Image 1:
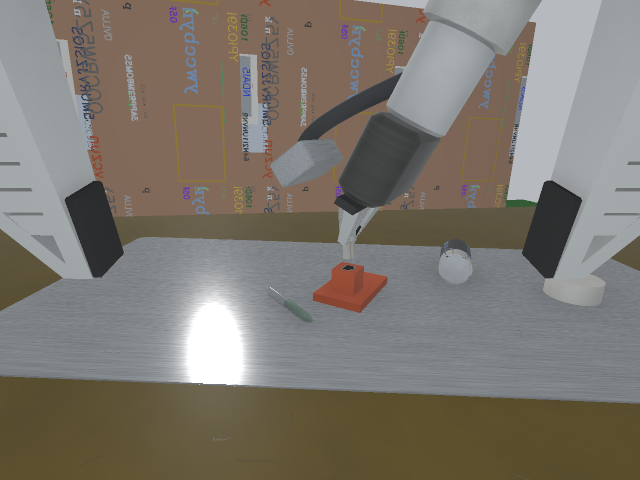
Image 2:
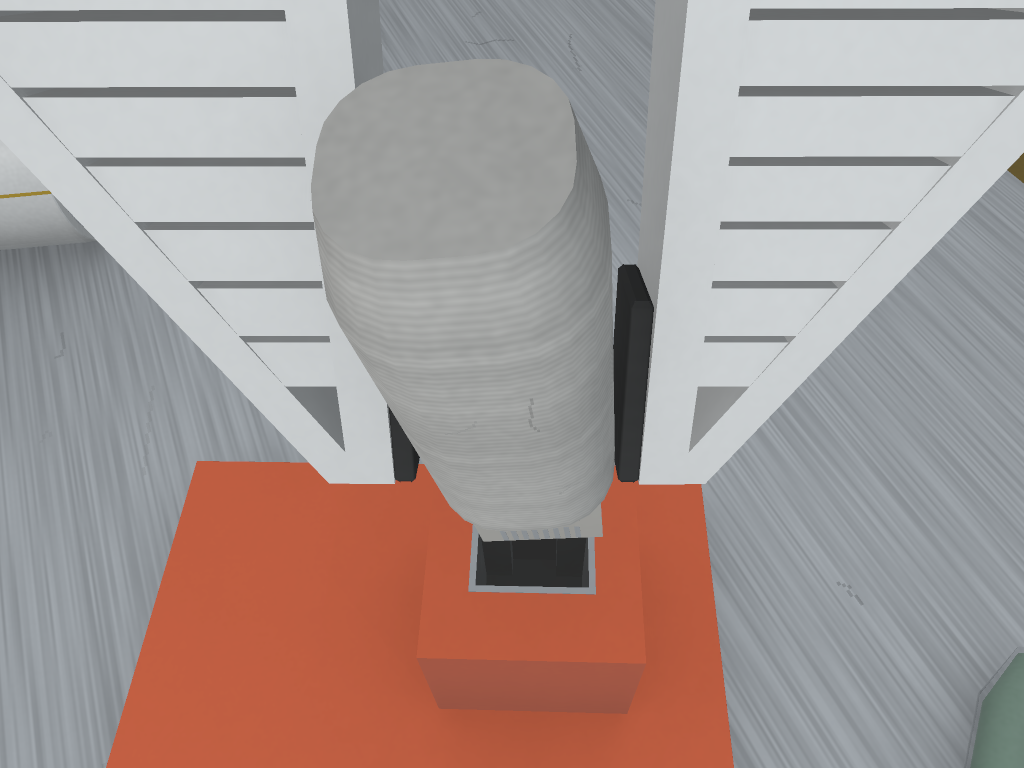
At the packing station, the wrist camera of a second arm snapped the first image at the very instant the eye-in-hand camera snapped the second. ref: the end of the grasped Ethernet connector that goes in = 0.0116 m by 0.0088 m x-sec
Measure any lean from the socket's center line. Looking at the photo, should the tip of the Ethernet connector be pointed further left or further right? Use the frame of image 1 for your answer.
It should be pointed further left.
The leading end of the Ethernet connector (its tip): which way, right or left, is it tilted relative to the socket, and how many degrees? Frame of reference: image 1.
Right, 6°
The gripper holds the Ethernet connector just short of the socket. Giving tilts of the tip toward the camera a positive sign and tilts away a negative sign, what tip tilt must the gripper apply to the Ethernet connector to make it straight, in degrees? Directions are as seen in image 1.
-8°
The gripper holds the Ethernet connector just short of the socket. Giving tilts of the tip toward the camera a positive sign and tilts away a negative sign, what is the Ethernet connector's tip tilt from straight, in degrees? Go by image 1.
+8°
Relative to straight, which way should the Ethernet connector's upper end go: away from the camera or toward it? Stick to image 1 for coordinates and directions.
Its upper end should go toward the camera.
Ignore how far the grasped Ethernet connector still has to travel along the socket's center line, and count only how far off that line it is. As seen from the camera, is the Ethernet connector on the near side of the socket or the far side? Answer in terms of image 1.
near
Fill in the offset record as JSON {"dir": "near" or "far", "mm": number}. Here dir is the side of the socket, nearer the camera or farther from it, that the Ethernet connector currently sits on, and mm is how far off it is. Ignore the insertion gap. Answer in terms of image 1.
{"dir": "near", "mm": 1.3}
